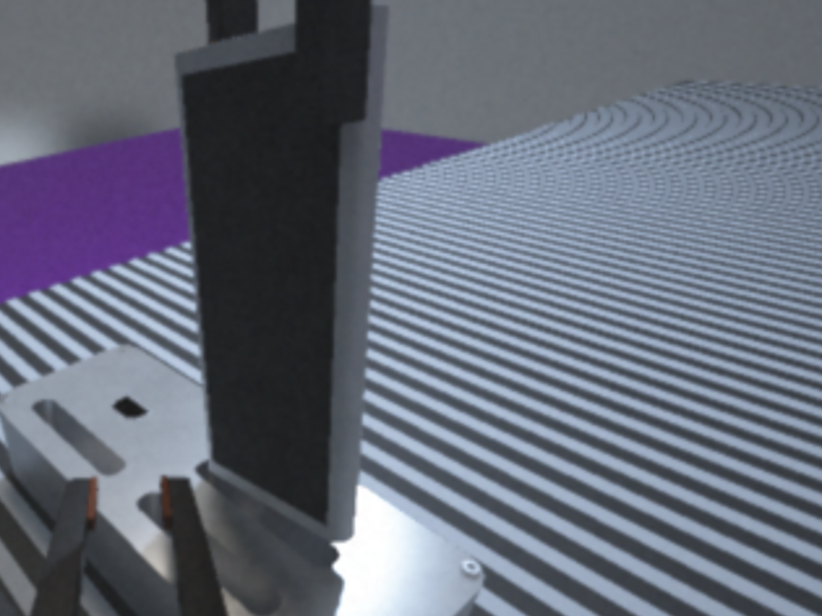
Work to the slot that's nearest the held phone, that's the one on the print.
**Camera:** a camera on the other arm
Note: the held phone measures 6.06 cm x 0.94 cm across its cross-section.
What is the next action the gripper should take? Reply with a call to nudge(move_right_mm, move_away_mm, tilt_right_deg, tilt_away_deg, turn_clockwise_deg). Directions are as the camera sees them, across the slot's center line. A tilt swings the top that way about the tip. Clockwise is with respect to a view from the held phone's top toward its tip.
nudge(-4.0, 0.3, 5, -8, -1)
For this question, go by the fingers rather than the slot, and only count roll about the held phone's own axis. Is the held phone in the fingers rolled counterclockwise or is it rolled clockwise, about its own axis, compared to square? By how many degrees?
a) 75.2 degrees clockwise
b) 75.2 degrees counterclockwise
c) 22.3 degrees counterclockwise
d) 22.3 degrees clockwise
c
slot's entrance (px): [261, 507]
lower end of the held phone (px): [274, 497]
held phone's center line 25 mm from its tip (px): [273, 431]
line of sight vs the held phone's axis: 54.1 degrees
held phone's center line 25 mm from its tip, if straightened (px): [280, 438]
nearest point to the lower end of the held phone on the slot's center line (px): [262, 495]
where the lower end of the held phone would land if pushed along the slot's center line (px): [273, 509]
